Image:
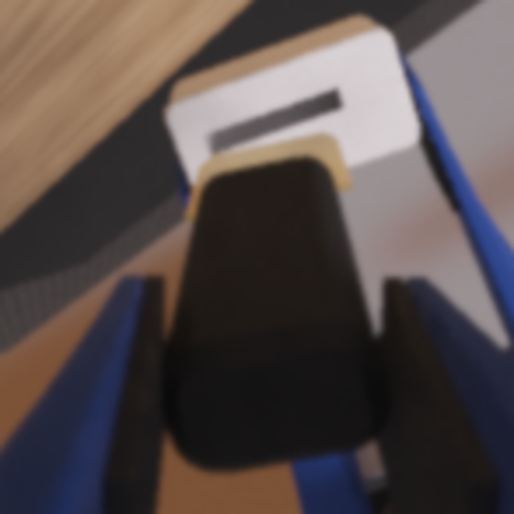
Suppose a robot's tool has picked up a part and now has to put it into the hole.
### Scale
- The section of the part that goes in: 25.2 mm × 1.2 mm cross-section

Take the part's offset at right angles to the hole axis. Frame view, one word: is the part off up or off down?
down
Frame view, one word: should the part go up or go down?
up
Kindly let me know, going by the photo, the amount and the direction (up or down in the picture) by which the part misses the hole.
Down, 1.4 mm
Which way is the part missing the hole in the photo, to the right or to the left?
It's missing it to the left.
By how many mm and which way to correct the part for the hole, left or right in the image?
1.7 mm right
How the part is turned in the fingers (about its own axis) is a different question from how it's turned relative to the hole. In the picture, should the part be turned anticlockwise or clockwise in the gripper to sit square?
clockwise
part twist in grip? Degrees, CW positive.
-14°
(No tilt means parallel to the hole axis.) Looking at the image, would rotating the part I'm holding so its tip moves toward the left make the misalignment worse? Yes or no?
No
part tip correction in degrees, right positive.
-2
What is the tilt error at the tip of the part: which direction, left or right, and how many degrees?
Right, 2°
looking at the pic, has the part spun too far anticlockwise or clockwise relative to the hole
clockwise
